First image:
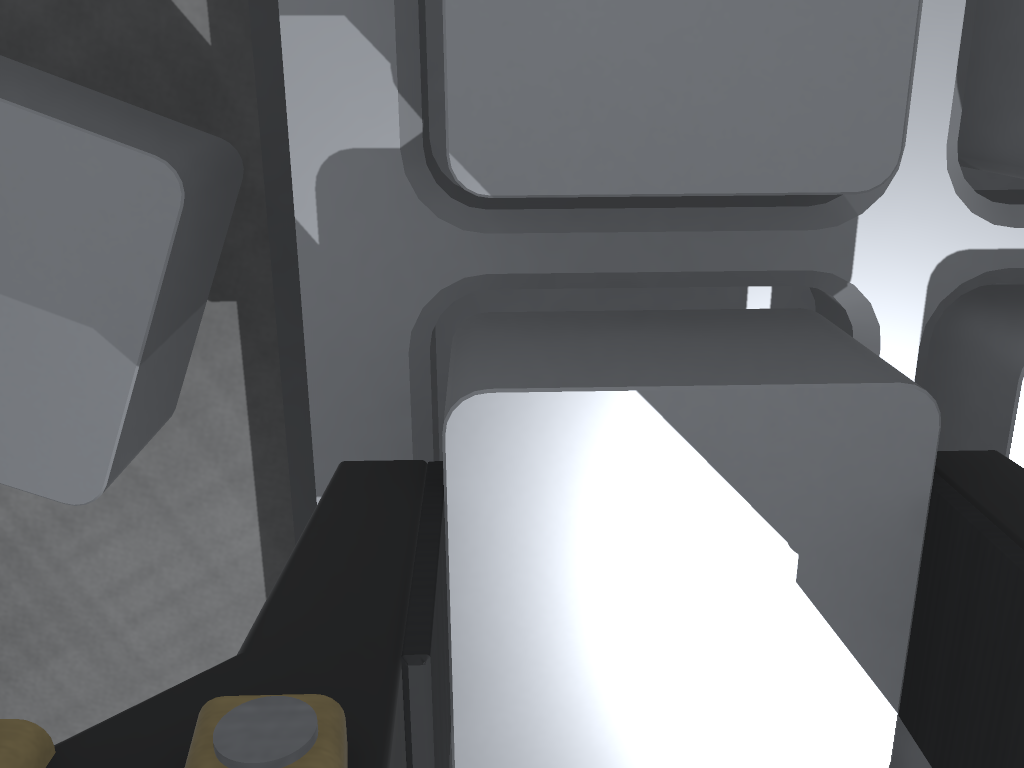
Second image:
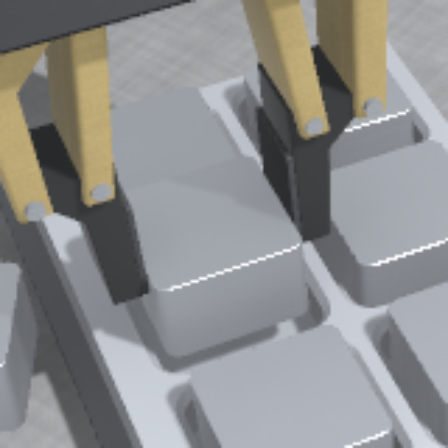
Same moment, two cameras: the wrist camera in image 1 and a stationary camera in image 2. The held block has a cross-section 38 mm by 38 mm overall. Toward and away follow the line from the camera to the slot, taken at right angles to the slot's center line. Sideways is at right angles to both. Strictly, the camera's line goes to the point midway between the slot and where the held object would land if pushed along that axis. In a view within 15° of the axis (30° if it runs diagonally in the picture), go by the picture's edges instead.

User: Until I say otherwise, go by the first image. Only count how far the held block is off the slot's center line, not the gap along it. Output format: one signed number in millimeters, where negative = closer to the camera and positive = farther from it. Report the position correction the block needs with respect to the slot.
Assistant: 1
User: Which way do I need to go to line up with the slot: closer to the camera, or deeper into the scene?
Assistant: Deeper into the scene.
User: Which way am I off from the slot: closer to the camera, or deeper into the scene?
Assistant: Closer to the camera.
